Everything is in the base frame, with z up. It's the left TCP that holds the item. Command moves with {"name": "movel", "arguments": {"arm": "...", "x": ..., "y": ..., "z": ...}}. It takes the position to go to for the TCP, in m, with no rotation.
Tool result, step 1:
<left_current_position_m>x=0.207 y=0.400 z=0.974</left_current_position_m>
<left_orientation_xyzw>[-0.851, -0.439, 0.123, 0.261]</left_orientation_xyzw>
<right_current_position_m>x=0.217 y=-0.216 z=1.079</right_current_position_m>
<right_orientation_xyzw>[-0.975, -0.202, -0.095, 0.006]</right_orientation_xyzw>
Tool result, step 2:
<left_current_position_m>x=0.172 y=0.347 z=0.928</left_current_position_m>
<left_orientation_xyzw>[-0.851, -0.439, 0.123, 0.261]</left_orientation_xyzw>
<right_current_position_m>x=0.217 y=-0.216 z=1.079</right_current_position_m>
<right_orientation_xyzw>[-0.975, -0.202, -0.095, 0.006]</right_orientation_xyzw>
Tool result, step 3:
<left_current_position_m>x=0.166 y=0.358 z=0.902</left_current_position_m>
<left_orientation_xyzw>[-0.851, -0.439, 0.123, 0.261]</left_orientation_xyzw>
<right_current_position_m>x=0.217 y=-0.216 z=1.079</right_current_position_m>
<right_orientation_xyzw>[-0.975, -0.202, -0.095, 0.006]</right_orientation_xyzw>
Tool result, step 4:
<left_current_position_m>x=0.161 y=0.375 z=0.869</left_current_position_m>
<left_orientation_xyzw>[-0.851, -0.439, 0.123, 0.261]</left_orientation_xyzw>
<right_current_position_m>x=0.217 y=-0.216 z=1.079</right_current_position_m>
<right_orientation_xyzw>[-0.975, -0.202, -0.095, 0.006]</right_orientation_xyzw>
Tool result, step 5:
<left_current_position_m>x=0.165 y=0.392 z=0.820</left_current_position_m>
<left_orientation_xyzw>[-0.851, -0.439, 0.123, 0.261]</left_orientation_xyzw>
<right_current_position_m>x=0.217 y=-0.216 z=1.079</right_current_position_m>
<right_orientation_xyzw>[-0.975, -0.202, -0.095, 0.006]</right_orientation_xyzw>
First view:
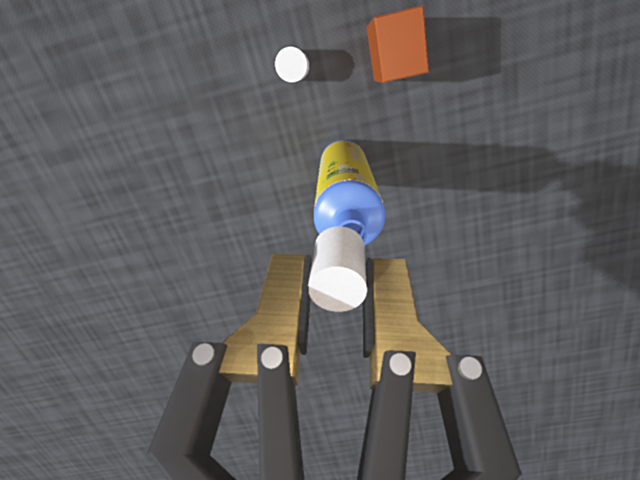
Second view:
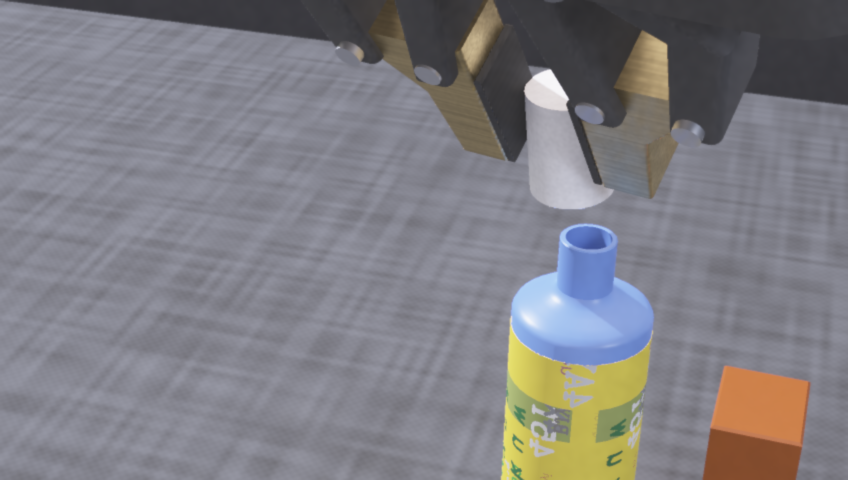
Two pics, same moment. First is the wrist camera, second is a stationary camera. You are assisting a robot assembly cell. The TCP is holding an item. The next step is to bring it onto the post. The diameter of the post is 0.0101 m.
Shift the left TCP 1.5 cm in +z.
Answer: {"name": "movel", "arguments": {"arm": "left", "x": 0.165, "y": 0.392, "z": 0.835}}

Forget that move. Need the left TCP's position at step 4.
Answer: x=0.161 y=0.375 z=0.869

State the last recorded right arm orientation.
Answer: [-0.975, -0.202, -0.095, 0.006]
